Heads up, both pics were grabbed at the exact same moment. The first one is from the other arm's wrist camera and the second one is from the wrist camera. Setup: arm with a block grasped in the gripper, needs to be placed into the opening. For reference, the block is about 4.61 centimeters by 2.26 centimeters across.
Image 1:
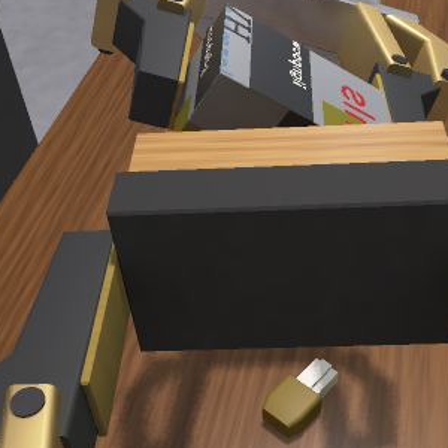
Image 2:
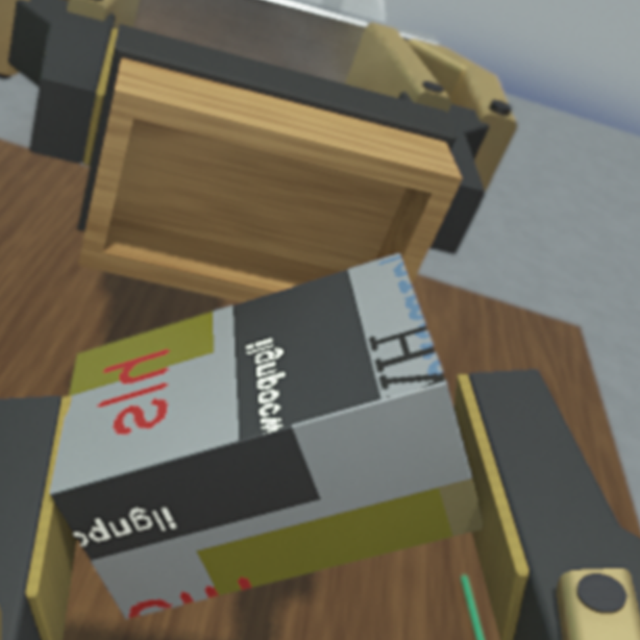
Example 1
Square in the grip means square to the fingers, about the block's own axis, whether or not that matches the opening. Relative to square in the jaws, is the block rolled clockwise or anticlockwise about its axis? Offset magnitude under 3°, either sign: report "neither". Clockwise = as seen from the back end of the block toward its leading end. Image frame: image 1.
Anticlockwise

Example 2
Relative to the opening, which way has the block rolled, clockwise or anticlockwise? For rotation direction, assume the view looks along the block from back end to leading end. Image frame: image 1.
Anticlockwise

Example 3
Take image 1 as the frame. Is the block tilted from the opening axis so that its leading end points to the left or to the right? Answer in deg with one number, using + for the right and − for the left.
0

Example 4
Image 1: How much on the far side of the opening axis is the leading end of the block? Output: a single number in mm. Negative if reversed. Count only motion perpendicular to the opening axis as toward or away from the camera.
9

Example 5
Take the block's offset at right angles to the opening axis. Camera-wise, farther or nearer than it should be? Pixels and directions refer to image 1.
Farther

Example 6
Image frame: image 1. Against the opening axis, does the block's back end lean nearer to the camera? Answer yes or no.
Yes
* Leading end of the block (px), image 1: (284, 156)
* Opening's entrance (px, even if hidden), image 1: (290, 194)
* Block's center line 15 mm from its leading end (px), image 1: (284, 117)
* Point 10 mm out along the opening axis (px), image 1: (289, 163)
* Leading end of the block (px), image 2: (259, 369)
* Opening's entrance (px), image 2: (264, 223)
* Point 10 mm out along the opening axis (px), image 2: (266, 256)
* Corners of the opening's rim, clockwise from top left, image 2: (133, 117), (432, 193), (377, 314), (102, 252)
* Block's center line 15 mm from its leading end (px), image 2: (264, 435)
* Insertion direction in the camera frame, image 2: [0.00, -0.62, 0.79]
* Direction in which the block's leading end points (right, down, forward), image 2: [0.00, -0.57, 0.82]
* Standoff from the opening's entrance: 25 mm
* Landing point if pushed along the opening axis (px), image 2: (253, 274)
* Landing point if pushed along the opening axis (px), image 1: (286, 231)

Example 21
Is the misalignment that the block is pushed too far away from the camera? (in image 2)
Yes

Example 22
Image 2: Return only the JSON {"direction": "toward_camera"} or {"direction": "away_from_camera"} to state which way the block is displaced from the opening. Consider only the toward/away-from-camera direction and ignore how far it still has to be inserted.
{"direction": "away_from_camera"}
